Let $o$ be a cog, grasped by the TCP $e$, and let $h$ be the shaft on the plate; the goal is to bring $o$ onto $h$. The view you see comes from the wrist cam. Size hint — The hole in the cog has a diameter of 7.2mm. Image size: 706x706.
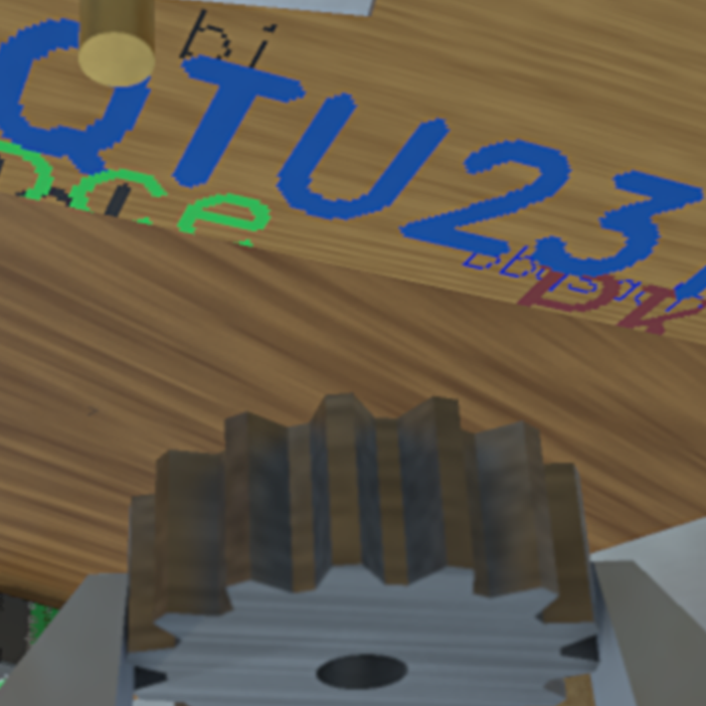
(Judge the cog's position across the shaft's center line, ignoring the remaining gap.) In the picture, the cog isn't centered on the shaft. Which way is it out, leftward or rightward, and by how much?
Rightward, 18 mm

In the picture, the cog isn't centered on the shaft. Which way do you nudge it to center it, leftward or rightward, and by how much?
Leftward, 18 mm

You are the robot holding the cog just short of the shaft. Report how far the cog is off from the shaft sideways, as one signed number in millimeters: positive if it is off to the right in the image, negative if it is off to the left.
+18 mm

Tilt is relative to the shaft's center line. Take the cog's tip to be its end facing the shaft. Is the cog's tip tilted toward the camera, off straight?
No.

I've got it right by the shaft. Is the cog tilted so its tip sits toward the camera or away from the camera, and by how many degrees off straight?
Tip away from the camera, 5.9°

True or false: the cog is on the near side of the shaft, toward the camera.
False
